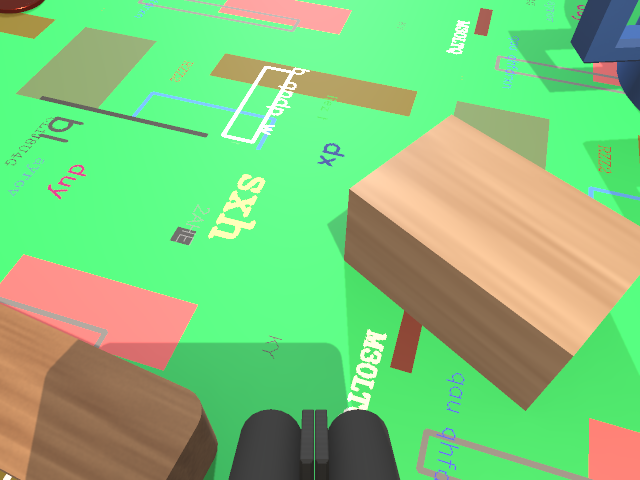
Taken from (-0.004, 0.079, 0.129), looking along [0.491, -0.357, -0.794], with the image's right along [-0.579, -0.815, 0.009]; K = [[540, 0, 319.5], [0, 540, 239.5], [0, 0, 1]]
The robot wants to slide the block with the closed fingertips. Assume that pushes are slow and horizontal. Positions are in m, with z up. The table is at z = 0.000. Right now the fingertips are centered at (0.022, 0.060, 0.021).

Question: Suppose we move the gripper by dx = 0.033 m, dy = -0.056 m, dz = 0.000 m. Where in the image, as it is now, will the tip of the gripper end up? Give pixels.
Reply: (416, 212)

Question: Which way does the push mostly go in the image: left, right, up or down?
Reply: up

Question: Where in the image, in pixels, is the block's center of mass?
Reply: (485, 252)

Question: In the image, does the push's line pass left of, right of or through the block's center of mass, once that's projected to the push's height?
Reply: Left of it

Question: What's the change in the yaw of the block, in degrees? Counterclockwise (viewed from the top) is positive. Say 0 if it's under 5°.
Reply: -30

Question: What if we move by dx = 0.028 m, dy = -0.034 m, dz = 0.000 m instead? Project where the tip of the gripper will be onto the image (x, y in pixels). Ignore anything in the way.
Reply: (360, 264)

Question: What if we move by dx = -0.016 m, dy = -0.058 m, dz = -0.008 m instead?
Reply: (558, 363)

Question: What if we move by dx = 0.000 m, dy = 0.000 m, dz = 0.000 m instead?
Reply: (313, 442)

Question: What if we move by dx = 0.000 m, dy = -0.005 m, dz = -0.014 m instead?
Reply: (333, 450)
